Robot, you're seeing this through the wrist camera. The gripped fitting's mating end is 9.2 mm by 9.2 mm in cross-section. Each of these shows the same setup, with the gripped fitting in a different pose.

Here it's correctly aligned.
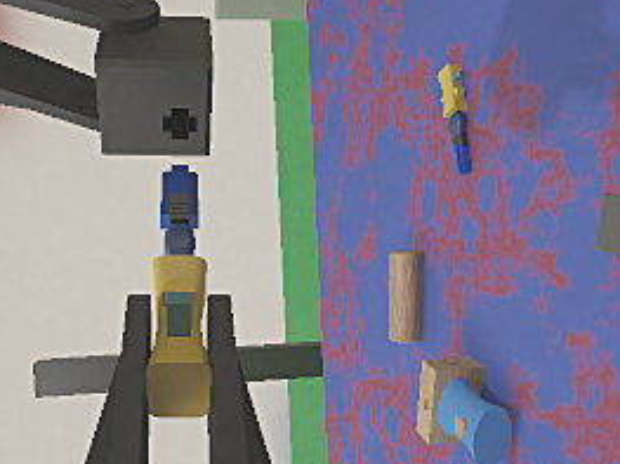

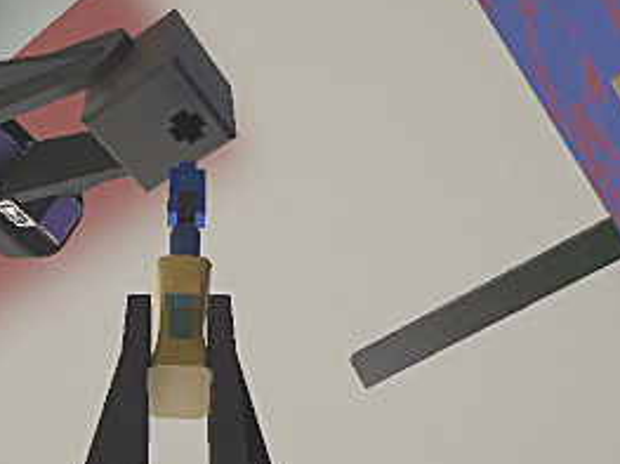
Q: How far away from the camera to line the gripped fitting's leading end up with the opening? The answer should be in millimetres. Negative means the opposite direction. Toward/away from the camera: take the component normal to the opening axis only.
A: -3
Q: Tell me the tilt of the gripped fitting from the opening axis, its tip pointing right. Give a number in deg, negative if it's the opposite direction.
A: 1.7
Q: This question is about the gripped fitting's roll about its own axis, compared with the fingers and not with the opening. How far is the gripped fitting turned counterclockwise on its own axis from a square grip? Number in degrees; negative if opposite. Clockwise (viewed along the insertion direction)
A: -0.7
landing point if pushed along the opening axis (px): [187, 136]
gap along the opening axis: 19 mm

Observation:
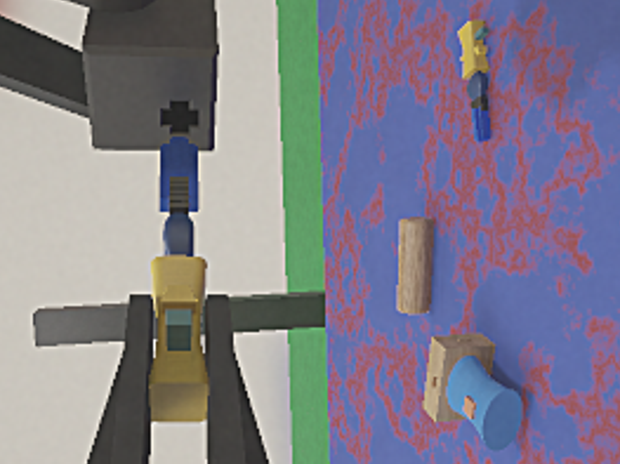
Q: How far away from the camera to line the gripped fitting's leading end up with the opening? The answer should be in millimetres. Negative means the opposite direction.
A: -3
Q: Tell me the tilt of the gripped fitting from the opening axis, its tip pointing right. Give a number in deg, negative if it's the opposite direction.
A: -0.2
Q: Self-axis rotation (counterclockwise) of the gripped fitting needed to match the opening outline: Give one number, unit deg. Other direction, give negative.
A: 0.0
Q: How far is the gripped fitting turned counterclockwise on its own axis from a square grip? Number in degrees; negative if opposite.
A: 0.0
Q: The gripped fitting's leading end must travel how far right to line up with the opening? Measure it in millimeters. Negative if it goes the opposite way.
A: 0
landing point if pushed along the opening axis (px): [179, 127]
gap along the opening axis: 9 mm

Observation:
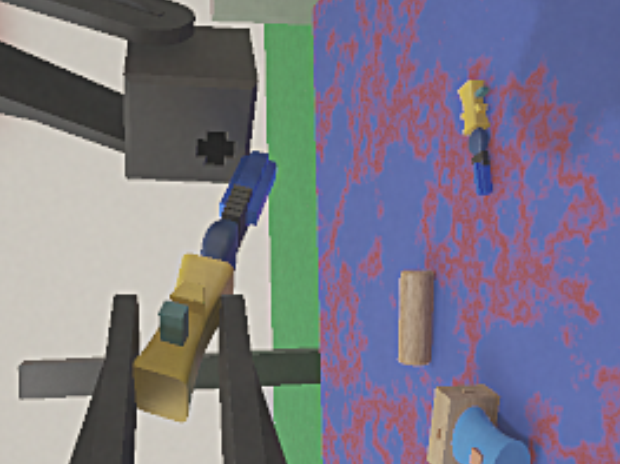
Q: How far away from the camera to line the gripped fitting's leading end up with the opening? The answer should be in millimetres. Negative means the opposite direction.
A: -2
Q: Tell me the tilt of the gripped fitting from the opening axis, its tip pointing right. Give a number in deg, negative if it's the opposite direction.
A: 20.7
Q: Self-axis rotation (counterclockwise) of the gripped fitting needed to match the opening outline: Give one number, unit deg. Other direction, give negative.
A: -1.8
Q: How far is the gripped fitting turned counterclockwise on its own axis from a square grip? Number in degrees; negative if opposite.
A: 1.4
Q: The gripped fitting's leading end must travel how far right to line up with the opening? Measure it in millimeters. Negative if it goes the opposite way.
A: -11
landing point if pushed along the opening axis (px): [258, 150]
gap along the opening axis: 6 mm

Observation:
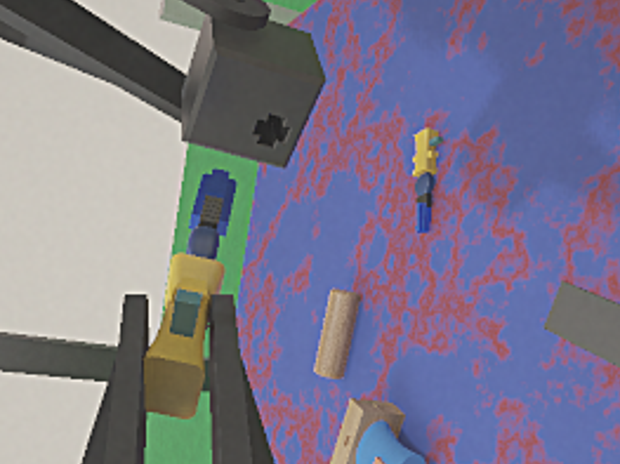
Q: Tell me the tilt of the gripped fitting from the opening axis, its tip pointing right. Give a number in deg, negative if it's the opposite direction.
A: 9.3
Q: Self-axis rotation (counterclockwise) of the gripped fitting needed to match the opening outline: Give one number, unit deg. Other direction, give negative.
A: -8.4
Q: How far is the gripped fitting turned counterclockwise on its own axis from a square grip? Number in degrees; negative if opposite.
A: -7.4
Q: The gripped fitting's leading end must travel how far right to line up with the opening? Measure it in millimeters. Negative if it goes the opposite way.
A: 16
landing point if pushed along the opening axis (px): [216, 136]
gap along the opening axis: 23 mm

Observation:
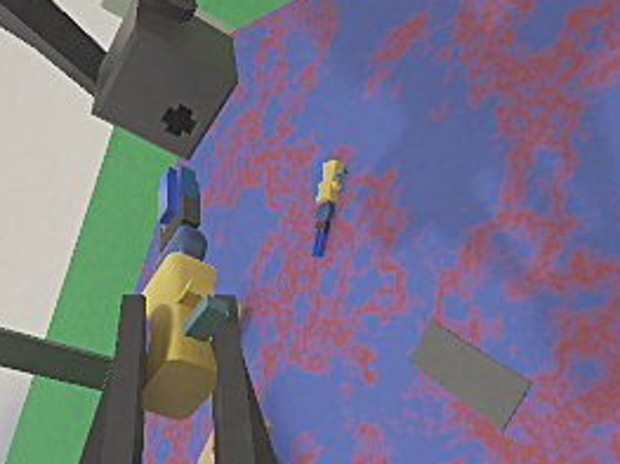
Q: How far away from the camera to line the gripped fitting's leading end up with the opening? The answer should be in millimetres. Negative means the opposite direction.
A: 0
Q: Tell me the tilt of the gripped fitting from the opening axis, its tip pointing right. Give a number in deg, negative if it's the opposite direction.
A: 0.2
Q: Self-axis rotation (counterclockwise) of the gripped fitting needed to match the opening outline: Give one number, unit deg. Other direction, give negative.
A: 0.0
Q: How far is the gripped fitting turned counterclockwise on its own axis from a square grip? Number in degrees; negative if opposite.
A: -28.2
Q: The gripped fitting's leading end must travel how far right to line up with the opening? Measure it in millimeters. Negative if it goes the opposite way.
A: 0
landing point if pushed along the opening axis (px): [180, 122]
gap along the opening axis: 30 mm

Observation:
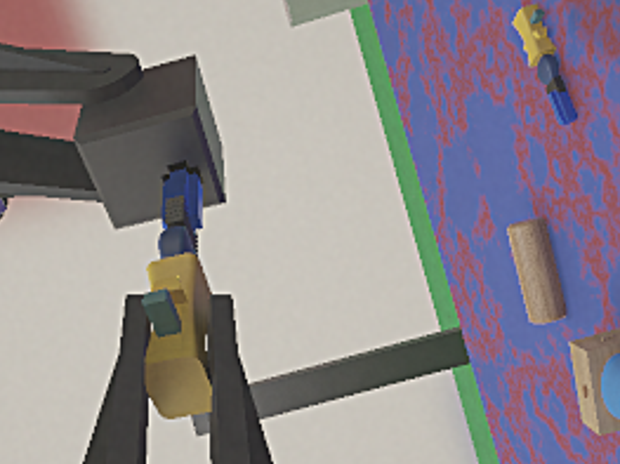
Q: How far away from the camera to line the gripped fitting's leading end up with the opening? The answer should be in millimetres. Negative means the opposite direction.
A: 0
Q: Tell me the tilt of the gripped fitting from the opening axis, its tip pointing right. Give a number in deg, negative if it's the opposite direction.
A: 0.0
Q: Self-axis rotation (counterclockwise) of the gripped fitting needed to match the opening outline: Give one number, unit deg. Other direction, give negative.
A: 0.0
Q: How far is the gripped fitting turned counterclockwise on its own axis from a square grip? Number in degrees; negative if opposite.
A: 17.4
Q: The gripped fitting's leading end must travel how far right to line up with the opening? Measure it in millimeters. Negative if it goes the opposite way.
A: 0
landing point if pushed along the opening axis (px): [182, 179]
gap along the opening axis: 2 mm

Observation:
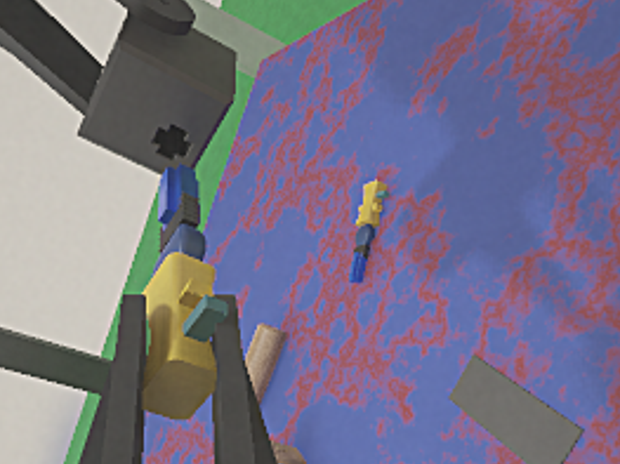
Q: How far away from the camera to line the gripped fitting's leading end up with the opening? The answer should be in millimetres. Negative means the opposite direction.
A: -3
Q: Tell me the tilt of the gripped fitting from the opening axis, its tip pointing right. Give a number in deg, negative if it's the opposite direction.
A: -4.4
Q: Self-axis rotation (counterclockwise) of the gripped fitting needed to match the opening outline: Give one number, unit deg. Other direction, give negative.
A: 1.9
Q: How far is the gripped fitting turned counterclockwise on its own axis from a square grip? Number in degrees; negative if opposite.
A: -27.5
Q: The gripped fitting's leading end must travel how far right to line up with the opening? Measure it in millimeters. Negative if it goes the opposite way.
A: -3
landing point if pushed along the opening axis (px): [182, 157]
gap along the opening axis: 10 mm
